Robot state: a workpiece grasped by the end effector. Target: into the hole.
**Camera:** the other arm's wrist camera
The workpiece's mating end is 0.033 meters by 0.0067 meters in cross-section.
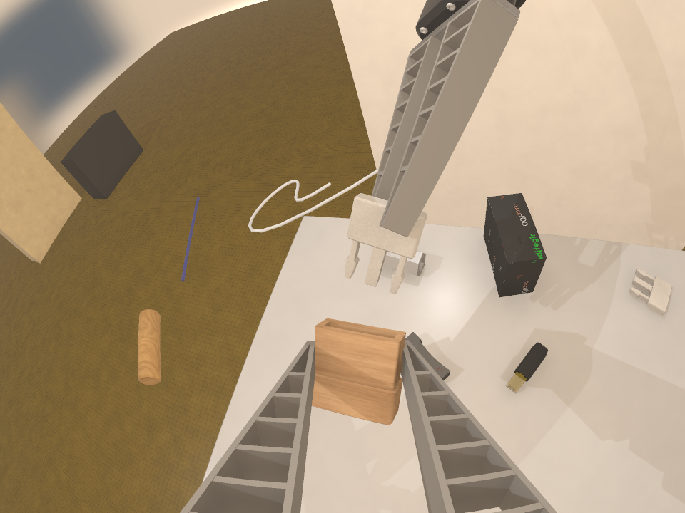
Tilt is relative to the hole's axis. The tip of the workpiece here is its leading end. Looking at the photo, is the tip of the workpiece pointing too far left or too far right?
It's pointing too far left.

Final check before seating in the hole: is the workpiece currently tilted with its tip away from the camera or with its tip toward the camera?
It is tilted with its tip 21° away from the camera.

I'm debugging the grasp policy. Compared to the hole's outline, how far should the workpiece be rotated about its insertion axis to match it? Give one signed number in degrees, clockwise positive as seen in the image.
4°

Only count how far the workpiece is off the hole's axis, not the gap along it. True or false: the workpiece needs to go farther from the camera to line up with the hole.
False

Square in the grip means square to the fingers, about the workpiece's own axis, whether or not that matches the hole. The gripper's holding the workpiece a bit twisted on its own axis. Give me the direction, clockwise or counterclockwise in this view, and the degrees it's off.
Clockwise, 30°

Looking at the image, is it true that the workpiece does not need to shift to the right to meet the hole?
Yes

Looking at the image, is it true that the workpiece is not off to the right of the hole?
No
